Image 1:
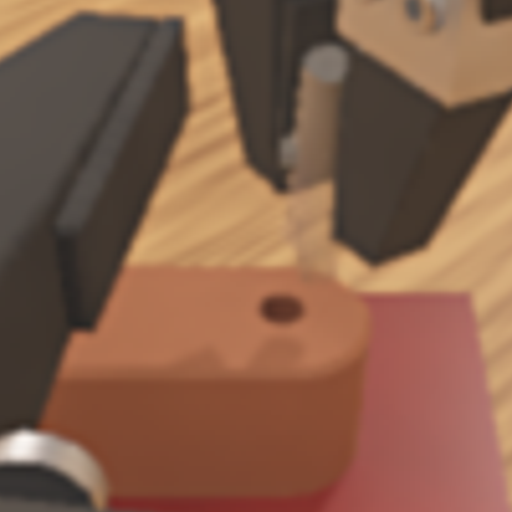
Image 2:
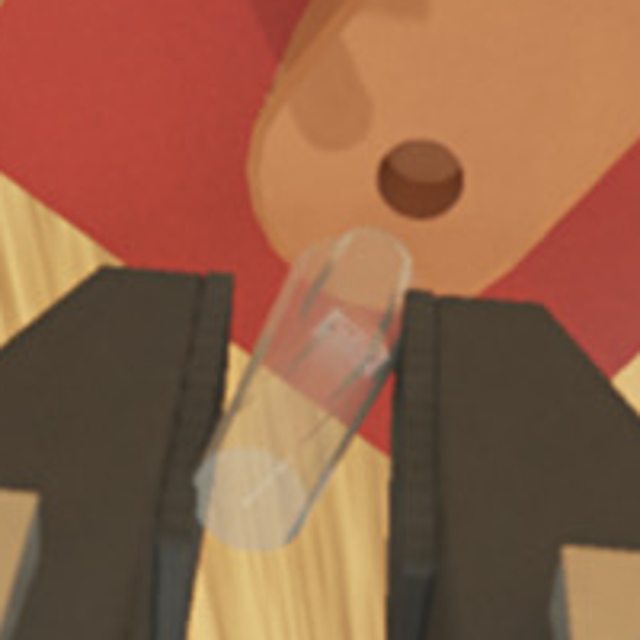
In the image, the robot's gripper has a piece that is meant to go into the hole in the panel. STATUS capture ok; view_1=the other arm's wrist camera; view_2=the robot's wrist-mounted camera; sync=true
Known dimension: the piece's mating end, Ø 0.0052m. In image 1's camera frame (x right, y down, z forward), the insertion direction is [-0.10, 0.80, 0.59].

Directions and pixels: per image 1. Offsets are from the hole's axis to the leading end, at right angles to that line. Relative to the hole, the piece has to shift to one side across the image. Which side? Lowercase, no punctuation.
left
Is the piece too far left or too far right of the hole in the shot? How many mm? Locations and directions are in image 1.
Right, 4 mm
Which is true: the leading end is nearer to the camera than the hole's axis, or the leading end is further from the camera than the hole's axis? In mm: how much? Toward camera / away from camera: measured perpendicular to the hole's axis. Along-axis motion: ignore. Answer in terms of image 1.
0 mm
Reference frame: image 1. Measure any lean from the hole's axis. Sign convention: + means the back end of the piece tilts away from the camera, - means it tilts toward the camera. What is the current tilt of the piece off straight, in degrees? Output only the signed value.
-7
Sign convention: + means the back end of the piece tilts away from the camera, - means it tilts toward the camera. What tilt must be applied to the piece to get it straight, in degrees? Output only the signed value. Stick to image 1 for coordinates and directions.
+7
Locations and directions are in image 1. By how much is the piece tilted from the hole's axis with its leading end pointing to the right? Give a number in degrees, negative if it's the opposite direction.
1
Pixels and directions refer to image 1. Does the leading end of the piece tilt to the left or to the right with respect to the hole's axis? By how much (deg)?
Right, 1°
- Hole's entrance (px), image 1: (281, 309)
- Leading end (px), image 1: (317, 269)
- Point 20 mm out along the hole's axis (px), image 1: (289, 181)
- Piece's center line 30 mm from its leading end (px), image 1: (329, 81)
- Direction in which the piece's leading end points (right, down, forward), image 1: [-0.09, 0.73, 0.68]
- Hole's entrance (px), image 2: (420, 180)
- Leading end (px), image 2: (371, 264)
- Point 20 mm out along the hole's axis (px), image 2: (392, 319)
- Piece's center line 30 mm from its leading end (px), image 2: (261, 477)
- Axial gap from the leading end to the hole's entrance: 7 mm
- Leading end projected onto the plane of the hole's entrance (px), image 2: (381, 221)
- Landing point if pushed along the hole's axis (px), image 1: (313, 309)
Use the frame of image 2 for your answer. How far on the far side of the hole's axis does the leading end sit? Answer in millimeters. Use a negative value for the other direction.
3
